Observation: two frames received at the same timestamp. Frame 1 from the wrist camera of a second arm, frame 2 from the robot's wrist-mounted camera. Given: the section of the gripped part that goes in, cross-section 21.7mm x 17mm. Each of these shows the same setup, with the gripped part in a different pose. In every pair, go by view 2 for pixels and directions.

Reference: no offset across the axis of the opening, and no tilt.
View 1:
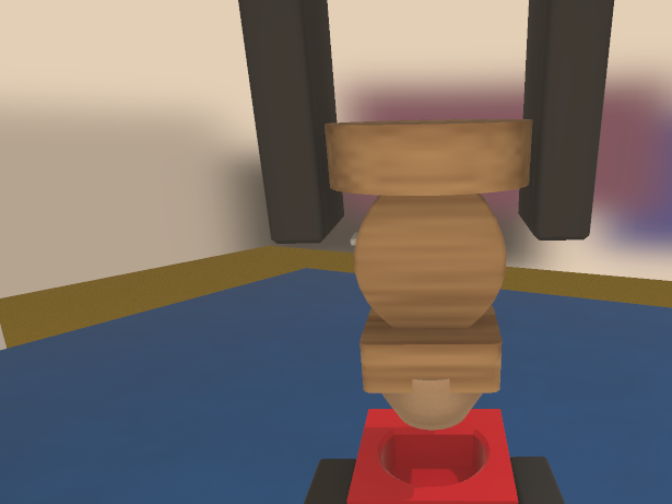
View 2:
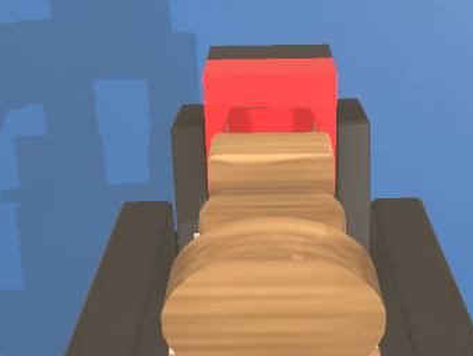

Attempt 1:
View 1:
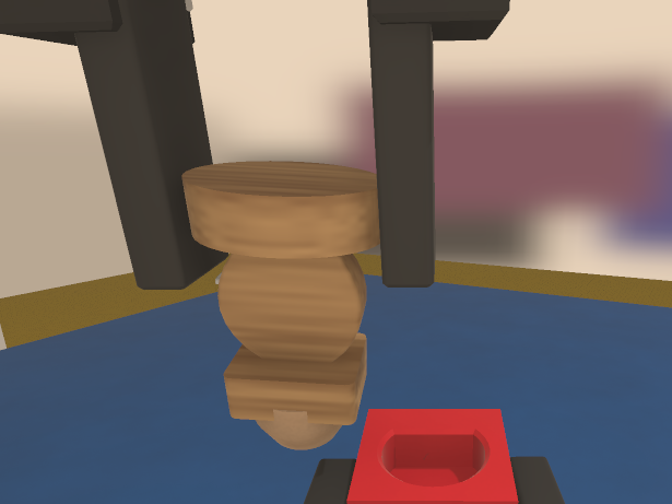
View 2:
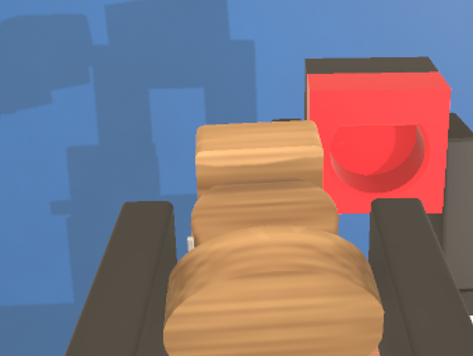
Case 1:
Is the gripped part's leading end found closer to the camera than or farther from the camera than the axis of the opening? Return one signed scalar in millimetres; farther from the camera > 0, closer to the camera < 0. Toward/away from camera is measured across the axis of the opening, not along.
-9.9

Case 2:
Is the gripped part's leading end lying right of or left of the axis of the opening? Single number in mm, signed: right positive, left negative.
-28.5
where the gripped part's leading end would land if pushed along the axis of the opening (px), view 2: (254, 134)
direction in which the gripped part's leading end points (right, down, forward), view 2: [-0.07, -0.40, 0.91]
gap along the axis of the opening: 1.8 mm
